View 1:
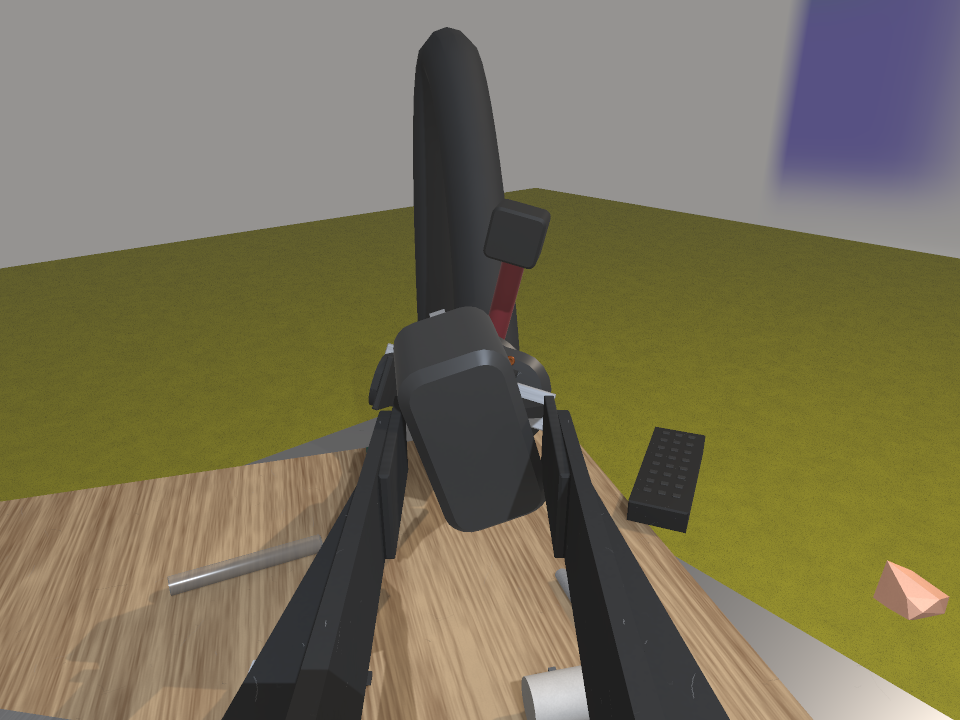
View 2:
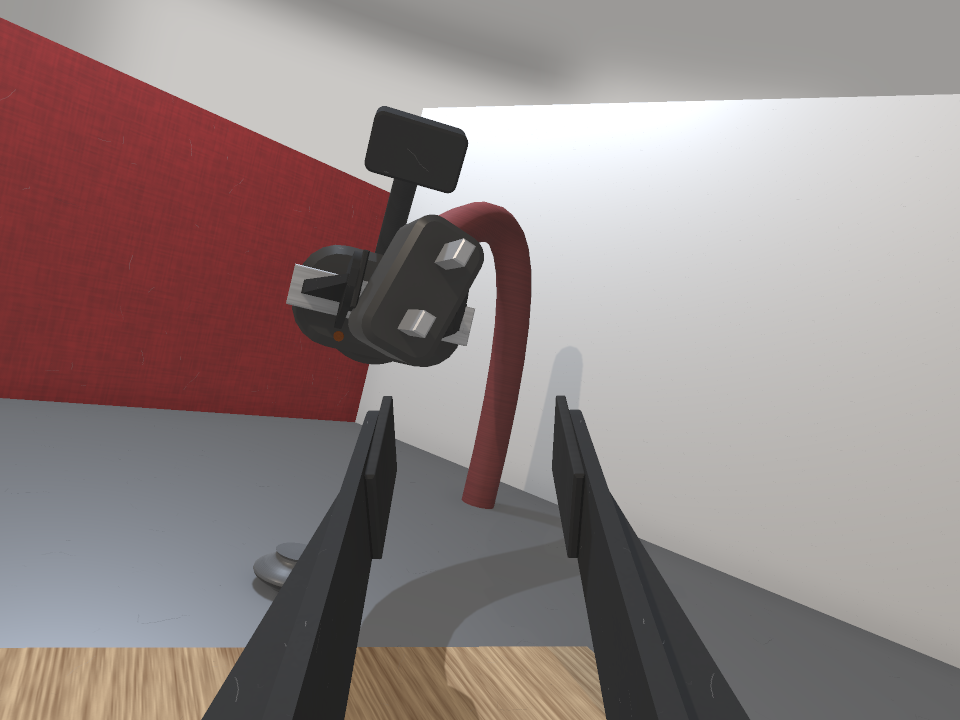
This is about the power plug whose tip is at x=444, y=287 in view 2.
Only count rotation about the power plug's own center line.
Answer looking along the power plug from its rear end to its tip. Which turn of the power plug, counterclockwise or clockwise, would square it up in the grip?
Clockwise

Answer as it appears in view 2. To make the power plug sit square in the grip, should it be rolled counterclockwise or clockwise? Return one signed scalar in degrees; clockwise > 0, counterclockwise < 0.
-17

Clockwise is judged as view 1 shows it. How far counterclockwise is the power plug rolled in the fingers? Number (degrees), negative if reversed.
17

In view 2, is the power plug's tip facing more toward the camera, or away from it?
Toward

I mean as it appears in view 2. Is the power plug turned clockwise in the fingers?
Yes

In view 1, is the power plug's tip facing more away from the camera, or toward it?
Away
